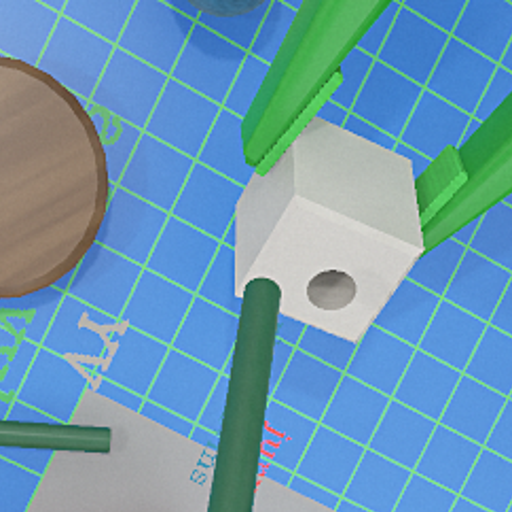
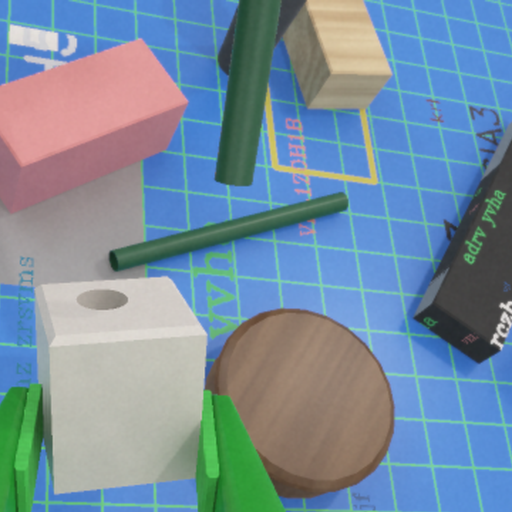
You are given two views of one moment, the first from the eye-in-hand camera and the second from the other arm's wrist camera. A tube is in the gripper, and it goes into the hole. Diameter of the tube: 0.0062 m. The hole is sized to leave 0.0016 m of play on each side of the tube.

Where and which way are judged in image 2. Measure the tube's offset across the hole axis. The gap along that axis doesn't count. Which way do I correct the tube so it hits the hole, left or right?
left
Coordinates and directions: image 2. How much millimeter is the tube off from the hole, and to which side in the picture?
21.5 mm to the right
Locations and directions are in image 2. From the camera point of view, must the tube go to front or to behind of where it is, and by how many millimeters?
To behind, 4.9 mm
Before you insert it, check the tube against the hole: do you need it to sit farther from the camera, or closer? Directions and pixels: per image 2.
Farther
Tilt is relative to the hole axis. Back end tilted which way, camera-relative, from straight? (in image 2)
Away from the camera.
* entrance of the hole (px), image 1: (331, 290)
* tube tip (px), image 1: (262, 292)
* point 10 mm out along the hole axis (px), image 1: (333, 324)
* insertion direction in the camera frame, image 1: [0.00, -0.76, 0.65]
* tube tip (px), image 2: (233, 181)
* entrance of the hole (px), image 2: (102, 299)
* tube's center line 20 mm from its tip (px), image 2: (252, 49)
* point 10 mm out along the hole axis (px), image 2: (102, 246)
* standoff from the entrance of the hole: 23.5 mm
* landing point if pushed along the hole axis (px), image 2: (223, 314)
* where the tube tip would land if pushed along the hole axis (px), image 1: (262, 209)
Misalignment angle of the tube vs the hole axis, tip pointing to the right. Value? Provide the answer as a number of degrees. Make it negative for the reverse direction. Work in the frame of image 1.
5
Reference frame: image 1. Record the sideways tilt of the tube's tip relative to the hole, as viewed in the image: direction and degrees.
Right, 5°
